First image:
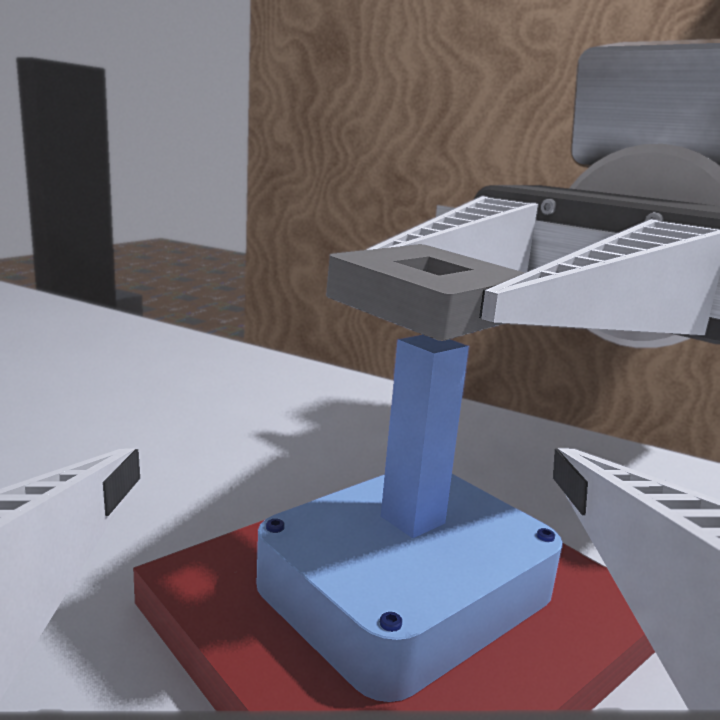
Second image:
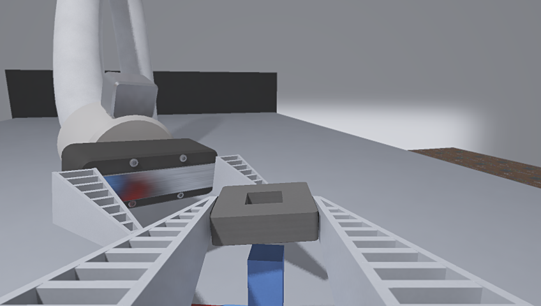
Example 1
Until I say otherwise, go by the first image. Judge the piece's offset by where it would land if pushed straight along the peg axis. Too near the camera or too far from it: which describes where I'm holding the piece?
Too near the camera.
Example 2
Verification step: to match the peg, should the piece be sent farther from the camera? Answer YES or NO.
YES
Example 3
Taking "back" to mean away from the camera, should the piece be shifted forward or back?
back
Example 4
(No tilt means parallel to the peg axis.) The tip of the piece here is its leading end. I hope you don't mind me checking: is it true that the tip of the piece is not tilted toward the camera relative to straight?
Yes
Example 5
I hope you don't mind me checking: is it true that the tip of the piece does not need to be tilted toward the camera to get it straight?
No
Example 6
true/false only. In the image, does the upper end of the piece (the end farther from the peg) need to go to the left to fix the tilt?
true
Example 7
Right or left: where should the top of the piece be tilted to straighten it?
left
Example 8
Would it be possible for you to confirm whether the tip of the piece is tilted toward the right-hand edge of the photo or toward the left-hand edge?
It is tilted toward the left-hand edge.
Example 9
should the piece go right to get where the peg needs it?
yes
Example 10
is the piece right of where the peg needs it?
no
